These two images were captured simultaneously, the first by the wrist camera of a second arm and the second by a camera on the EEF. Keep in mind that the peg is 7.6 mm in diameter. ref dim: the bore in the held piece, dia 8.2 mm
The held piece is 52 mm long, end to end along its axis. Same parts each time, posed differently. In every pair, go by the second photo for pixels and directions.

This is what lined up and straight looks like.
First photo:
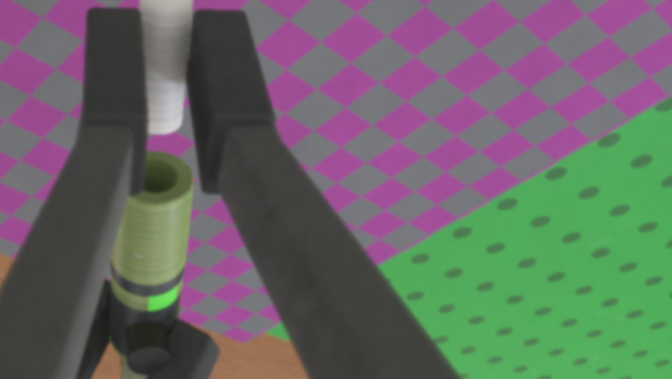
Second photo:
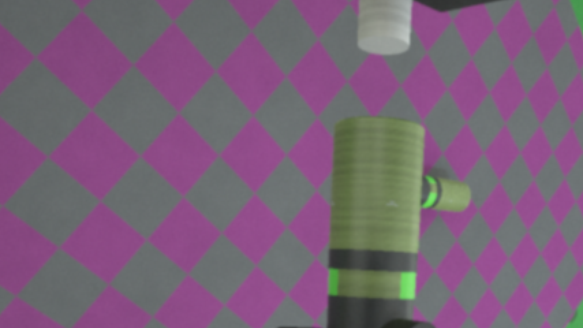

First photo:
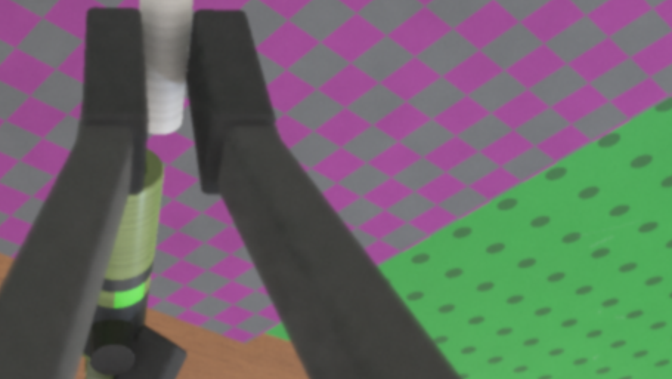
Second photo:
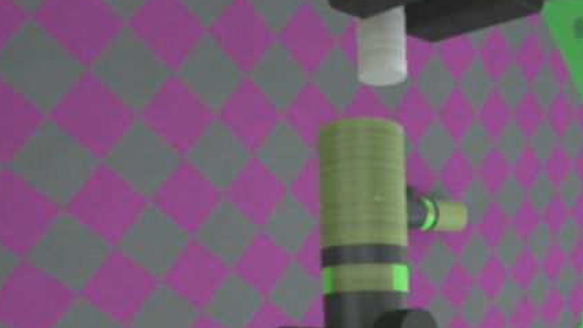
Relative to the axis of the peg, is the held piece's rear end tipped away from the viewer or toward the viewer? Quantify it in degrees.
3 deg toward
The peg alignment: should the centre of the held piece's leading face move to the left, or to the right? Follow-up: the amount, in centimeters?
0.38 cm right
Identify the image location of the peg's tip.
(382,77)
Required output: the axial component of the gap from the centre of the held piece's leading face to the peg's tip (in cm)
0.93

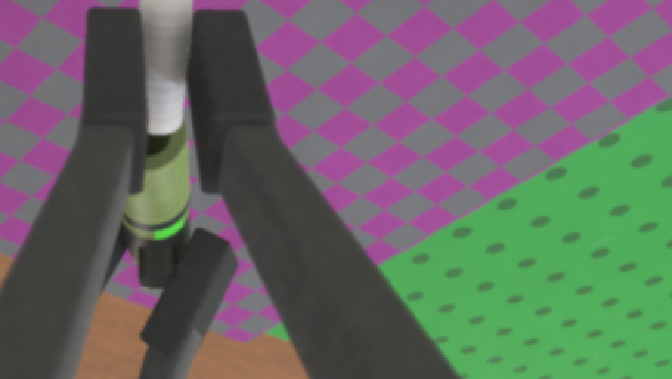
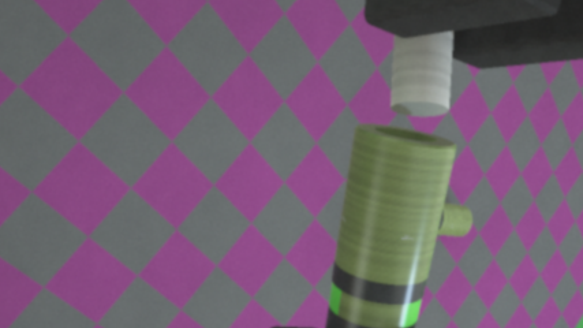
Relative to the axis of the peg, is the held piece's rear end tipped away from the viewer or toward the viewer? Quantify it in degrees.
19 deg away
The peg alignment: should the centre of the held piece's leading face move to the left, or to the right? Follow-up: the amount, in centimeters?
0.16 cm right
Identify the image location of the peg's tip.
(419,109)
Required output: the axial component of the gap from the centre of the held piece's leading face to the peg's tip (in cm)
0.35

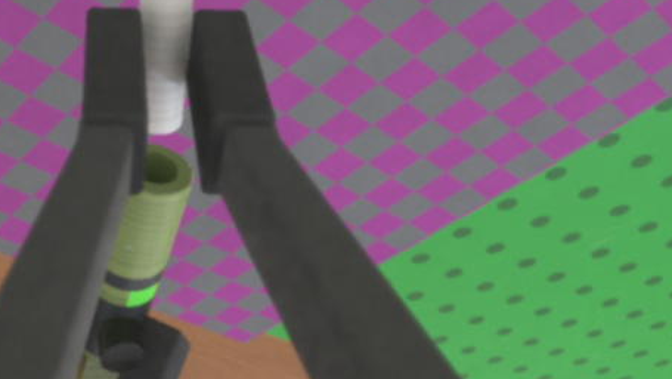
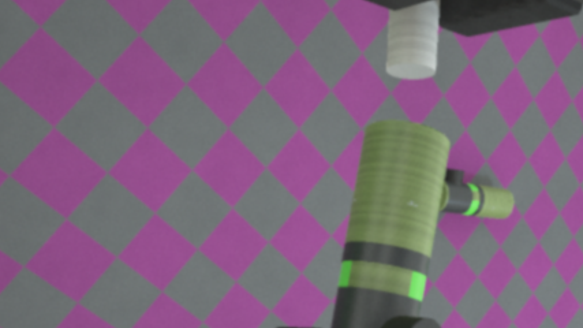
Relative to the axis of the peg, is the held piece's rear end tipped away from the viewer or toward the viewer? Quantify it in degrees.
8 deg toward
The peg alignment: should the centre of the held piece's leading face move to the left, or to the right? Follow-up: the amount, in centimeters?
0.00 cm
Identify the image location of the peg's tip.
(410,71)
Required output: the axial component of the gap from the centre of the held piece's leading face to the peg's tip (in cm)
0.98

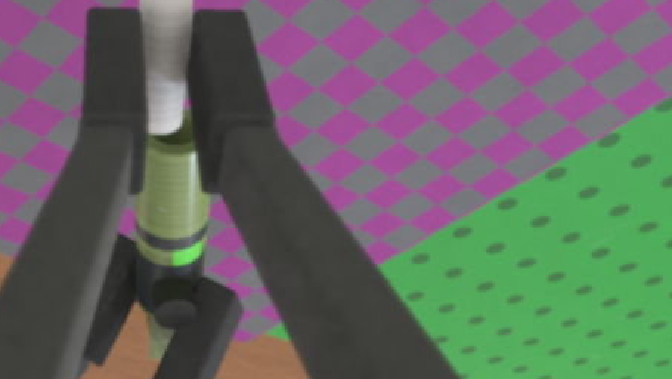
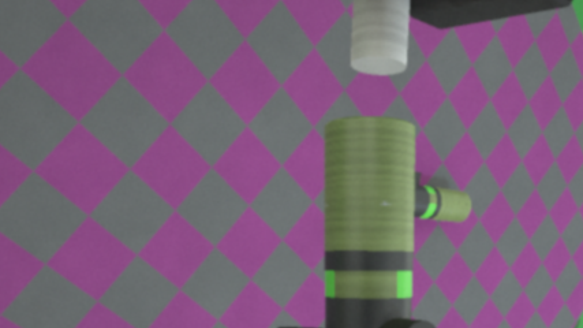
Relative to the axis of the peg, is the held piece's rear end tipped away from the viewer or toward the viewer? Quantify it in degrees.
1 deg away
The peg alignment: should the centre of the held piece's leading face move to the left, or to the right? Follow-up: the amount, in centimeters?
0.08 cm right
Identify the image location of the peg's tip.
(378,66)
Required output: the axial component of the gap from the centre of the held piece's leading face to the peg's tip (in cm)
0.65

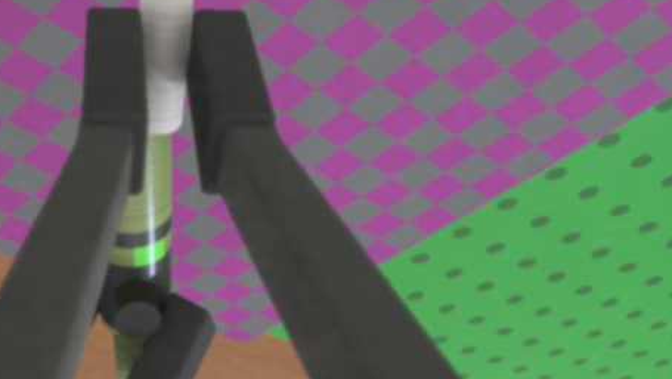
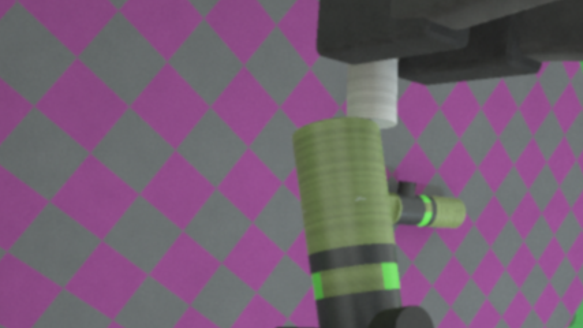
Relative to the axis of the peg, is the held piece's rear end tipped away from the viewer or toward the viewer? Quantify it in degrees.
5 deg toward
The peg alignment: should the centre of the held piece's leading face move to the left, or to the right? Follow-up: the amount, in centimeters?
0.55 cm right
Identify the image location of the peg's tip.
(371,123)
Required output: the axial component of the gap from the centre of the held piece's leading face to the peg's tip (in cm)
0.13
